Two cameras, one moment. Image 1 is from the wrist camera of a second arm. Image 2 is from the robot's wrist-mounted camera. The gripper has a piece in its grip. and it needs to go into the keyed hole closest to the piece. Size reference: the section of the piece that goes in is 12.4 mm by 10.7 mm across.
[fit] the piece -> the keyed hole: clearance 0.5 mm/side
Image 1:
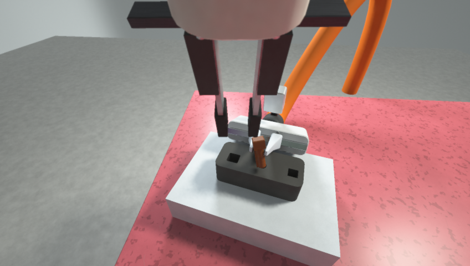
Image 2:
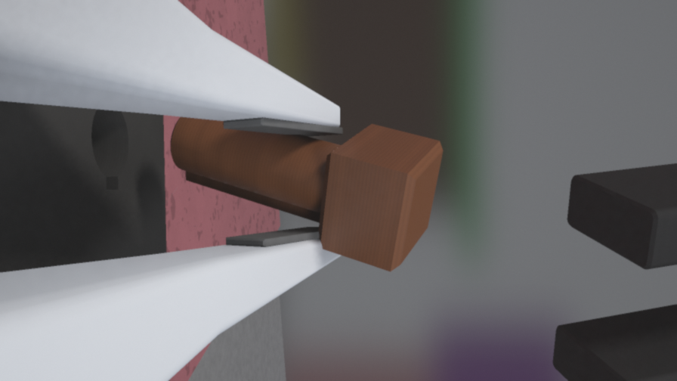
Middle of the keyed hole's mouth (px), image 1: (262, 165)
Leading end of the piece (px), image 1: (261, 166)
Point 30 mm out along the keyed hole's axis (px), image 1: (264, 149)
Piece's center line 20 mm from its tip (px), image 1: (260, 152)
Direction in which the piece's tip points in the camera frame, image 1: [0.18, 0.91, 0.37]
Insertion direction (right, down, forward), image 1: [-0.01, 0.76, 0.64]
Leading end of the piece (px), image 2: (188, 137)
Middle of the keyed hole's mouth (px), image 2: (111, 139)
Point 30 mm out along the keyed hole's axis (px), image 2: (306, 134)
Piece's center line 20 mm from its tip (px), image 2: (295, 169)
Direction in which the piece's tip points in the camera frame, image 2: [-0.90, -0.27, 0.34]
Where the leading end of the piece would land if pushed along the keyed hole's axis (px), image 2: (137, 139)
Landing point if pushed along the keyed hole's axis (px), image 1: (261, 170)
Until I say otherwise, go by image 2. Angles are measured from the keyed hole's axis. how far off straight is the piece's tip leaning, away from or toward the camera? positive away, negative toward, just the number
+15°
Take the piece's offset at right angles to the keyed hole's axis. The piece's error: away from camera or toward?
Away from the camera.
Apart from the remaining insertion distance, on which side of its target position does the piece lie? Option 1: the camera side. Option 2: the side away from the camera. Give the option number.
2
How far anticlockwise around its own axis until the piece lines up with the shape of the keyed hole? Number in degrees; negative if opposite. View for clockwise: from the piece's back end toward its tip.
-22
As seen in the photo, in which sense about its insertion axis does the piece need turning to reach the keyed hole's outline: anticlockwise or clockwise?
clockwise
